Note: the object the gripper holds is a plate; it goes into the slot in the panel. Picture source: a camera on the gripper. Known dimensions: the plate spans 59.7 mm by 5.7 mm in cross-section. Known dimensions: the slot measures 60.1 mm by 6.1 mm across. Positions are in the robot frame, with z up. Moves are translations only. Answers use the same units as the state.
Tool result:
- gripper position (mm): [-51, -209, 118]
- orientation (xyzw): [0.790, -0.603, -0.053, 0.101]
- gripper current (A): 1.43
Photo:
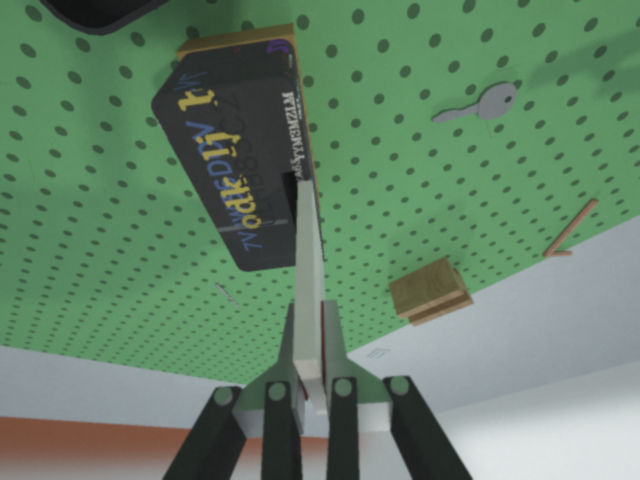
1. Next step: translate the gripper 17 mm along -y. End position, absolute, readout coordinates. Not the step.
[-51, -226, 118]
